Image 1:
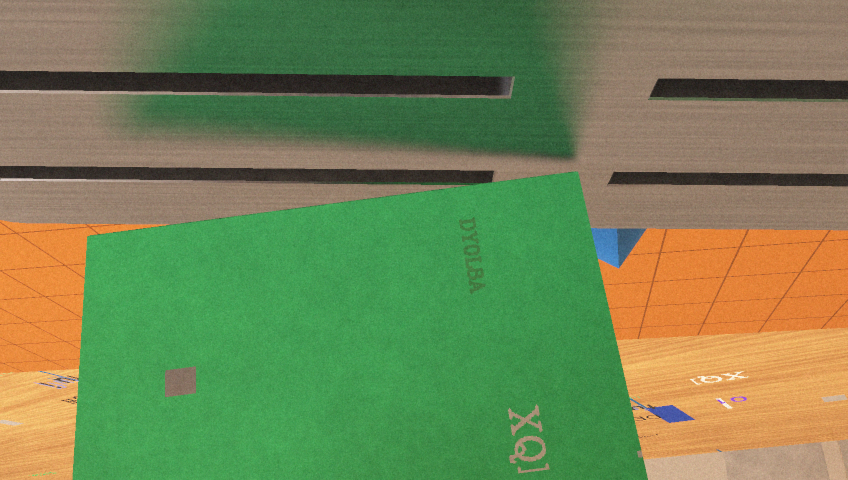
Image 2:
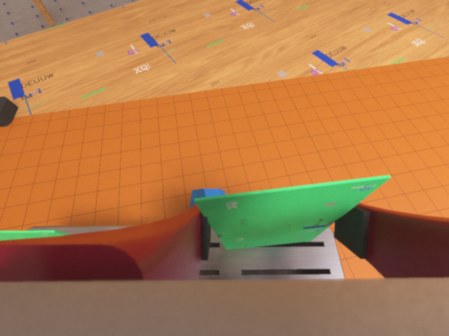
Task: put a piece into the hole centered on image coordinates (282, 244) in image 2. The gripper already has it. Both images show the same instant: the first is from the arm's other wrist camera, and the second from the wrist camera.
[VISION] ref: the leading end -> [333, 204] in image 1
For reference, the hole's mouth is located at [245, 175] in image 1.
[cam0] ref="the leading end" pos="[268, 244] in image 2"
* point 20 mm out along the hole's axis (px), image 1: [223, 346]
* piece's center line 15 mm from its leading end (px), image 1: [343, 336]
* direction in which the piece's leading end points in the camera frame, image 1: [-0.12, -0.92, 0.38]
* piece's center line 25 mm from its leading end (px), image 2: [271, 236]
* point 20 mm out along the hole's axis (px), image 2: [291, 239]
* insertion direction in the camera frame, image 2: [0.00, 0.46, 0.89]
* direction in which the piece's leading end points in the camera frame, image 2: [0.12, 0.51, 0.85]
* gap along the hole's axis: 3.9 mm
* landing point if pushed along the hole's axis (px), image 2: [266, 245]
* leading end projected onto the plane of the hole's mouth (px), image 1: [334, 173]

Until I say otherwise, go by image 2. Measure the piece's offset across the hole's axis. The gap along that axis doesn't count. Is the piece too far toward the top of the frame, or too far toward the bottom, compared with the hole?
Too far toward the bottom

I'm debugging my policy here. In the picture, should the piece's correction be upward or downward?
Upward

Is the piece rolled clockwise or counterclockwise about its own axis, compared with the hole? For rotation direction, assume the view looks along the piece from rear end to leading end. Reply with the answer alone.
counterclockwise

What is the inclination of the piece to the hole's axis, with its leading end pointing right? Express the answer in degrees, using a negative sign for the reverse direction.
7

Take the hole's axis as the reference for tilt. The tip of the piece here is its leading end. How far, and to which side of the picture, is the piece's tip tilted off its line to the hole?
7° to the right

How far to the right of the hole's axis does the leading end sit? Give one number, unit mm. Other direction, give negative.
-10.2

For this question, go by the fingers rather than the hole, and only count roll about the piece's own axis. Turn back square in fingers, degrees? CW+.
+4°

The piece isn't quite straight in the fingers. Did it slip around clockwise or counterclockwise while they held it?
It slipped around counterclockwise, 4 degrees.

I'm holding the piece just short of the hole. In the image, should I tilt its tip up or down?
Up

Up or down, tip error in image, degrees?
Down 3°
